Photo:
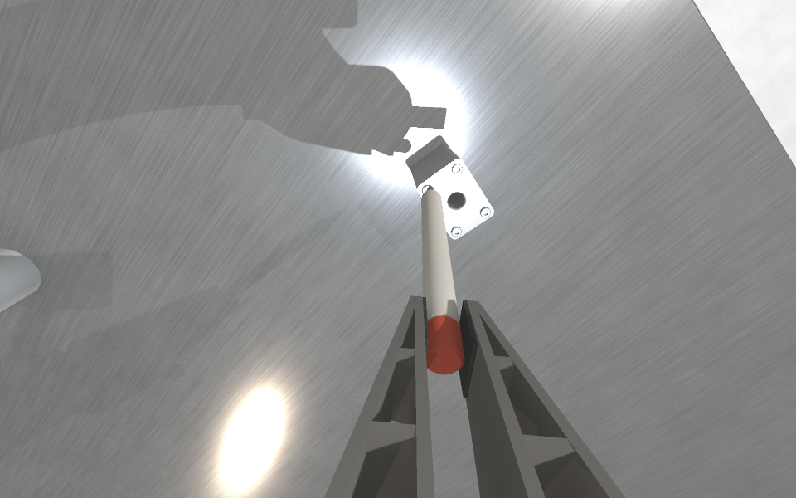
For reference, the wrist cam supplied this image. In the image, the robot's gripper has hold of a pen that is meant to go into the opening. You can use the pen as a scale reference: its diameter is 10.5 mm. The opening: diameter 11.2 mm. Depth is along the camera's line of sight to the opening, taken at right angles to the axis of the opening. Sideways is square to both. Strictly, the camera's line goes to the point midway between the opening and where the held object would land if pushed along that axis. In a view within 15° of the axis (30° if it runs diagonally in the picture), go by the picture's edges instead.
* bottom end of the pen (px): (430, 185)
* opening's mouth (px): (456, 201)
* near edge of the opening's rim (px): (452, 193)
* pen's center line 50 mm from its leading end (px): (433, 223)
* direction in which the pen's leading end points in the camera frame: [0.06, -0.51, 0.86]
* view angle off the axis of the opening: 21 degrees
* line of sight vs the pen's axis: 20 degrees
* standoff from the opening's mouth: 22 mm
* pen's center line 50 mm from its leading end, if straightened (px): (444, 215)
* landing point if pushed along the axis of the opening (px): (425, 176)
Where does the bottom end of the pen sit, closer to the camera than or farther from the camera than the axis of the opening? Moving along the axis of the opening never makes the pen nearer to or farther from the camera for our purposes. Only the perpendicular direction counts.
closer
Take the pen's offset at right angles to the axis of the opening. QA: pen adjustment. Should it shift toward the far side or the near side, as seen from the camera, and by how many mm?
Far side, 25 mm
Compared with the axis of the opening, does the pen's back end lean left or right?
left
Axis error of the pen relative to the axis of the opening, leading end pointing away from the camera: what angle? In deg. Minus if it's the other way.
-1
